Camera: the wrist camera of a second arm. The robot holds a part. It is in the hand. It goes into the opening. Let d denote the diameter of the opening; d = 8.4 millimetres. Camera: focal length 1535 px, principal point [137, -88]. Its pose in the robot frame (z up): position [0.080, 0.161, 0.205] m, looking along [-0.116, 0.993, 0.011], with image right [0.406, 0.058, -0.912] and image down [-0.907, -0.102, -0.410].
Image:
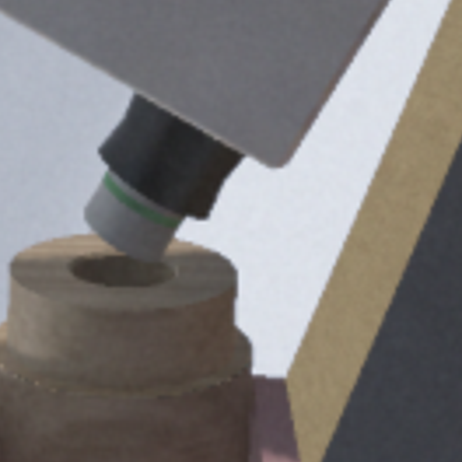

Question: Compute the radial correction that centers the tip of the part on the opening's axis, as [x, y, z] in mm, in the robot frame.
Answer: [0.1, 0.7, -0.3]
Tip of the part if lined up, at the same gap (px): [124, 233]
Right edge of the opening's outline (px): [174, 269]
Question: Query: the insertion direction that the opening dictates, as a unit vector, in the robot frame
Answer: [-0.93, 0.00, -0.38]
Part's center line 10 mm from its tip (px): [184, 133]
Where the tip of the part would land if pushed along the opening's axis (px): [119, 271]
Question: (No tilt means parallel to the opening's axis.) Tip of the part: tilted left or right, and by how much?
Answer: Left by 29°
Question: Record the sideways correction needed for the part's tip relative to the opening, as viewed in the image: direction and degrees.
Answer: Right, 29°
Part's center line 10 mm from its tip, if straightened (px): [124, 115]
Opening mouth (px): [123, 268]
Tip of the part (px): [120, 236]
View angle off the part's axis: 73°
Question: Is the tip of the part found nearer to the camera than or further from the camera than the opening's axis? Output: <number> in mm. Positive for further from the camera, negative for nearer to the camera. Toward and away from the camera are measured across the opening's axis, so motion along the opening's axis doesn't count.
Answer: -0.7
